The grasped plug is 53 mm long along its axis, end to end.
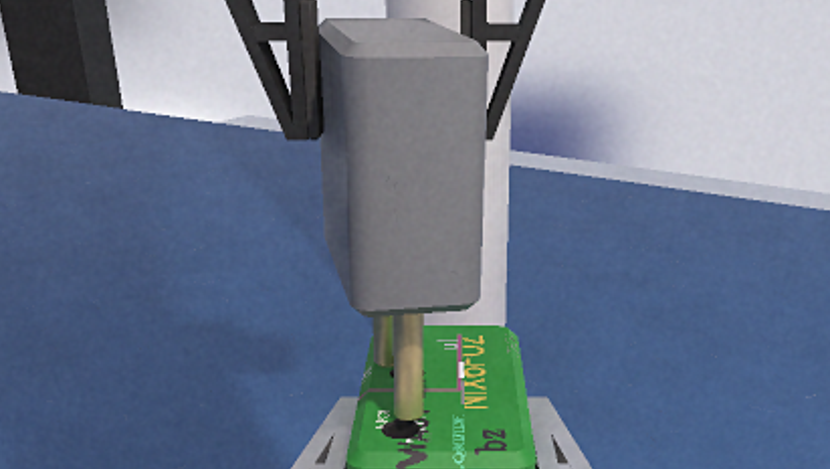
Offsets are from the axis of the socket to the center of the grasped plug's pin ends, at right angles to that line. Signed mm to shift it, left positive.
-1.1 mm
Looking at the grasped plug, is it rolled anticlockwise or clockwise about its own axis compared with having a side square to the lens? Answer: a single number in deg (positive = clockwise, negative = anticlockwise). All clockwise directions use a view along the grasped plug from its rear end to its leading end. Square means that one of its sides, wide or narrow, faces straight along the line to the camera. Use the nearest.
-10
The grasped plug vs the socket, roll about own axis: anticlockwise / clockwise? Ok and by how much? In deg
Anticlockwise, 14°
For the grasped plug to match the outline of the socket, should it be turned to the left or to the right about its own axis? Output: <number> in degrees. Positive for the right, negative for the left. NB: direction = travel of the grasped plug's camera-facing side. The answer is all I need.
-14
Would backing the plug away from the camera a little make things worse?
Yes
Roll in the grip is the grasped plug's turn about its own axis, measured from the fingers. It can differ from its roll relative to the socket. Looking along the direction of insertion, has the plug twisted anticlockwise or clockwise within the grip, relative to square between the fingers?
anticlockwise
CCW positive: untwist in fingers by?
-14°
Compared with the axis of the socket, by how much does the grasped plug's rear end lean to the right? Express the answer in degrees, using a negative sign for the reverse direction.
1
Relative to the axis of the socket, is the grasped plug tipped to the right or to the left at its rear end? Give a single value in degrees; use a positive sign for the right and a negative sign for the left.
1
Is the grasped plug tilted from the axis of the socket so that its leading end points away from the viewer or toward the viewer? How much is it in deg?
0°
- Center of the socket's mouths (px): [404, 399]
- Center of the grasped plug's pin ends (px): [397, 387]
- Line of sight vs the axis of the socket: 63°
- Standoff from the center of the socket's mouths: 0.8 mm
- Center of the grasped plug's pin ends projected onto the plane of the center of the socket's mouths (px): [397, 392]
